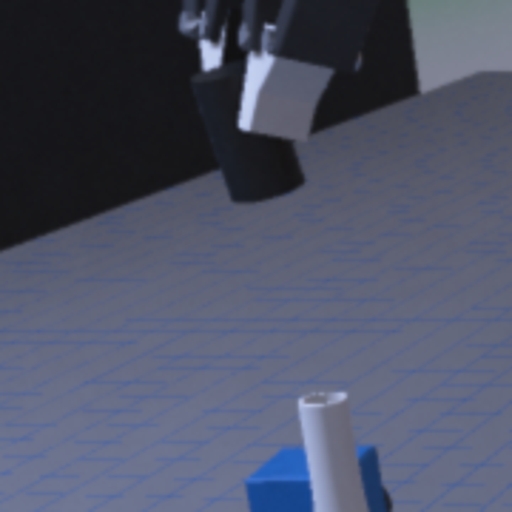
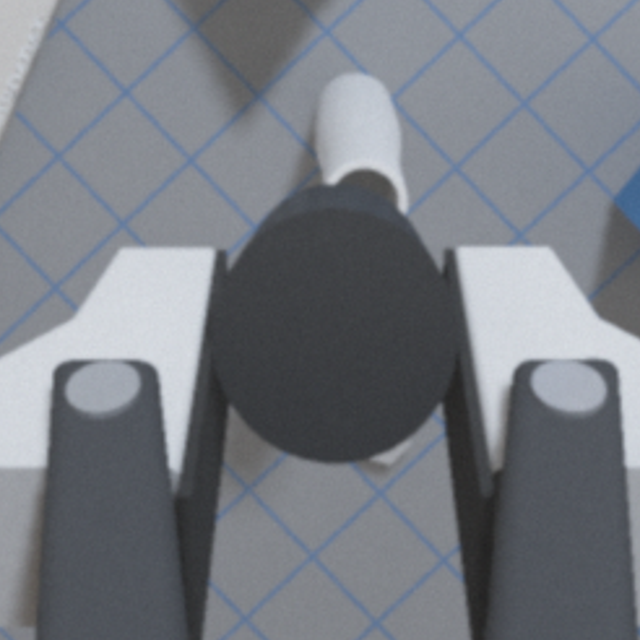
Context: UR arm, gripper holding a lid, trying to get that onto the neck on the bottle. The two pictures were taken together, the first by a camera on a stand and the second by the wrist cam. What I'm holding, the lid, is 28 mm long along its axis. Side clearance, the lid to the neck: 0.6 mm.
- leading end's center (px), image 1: (269, 191)
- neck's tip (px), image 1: (322, 398)
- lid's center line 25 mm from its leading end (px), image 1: (232, 81)
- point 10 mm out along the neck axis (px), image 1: (316, 357)
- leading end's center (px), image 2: (336, 276)
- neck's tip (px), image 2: (364, 202)
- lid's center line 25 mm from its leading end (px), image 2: (335, 327)
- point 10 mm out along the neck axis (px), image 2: (366, 222)
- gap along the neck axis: 50.3 mm
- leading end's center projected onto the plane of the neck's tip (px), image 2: (335, 161)
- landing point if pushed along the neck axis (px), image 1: (305, 406)
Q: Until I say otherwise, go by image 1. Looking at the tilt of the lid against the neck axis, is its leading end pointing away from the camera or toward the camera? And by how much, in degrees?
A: away, 3.0°
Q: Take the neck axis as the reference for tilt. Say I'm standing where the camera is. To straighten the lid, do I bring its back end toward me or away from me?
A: Away
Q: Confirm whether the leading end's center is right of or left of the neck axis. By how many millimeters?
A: left, 4.3 mm
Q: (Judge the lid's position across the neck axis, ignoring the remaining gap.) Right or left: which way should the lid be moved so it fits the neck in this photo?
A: right
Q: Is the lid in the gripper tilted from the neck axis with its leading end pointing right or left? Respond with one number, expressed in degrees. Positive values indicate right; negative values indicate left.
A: 8.9
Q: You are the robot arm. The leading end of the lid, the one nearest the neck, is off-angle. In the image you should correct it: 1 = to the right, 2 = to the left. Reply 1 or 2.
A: 2
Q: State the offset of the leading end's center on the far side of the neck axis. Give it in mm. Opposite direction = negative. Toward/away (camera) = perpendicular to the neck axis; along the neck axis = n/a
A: -5.4
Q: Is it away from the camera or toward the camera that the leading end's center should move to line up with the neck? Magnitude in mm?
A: away, 5.4 mm
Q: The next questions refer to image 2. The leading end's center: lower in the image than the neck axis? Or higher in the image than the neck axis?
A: higher
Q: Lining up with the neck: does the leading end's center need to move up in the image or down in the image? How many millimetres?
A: down, 5.7 mm
